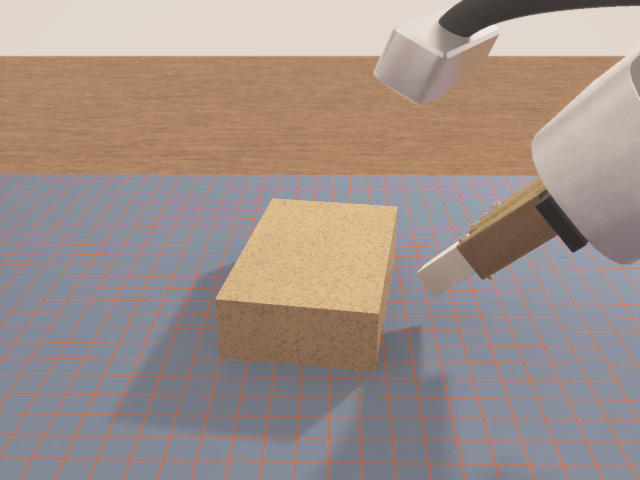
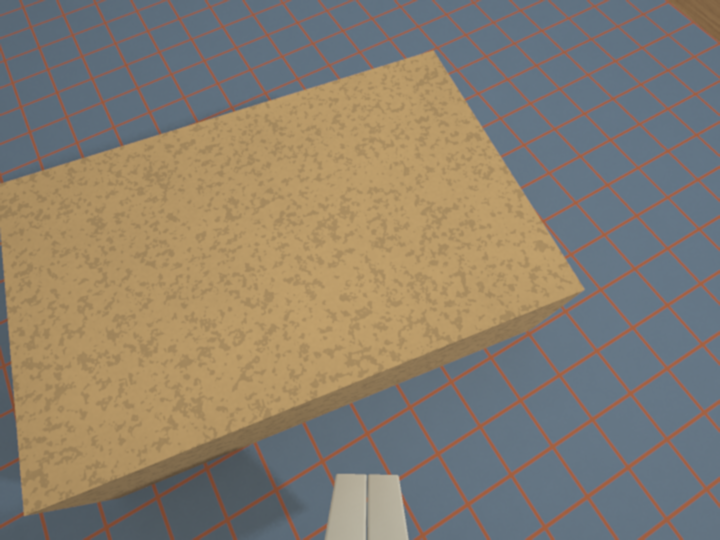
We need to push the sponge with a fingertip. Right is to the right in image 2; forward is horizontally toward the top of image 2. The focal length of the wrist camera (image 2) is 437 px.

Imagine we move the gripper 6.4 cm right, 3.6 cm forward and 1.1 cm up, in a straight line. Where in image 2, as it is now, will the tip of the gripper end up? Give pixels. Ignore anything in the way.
(687, 304)

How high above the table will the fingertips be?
2.8 cm

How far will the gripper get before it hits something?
All the way
